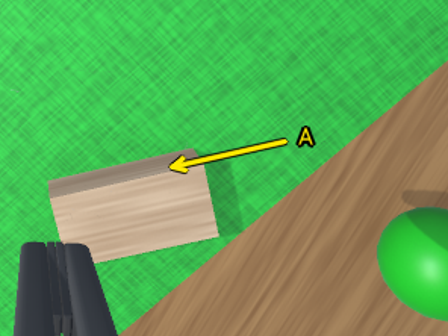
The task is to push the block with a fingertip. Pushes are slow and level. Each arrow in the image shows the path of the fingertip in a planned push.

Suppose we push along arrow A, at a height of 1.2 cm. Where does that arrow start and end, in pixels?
From [285, 141] to [172, 166]

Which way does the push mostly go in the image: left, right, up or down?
left

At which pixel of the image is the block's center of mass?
[131, 207]

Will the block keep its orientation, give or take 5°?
No
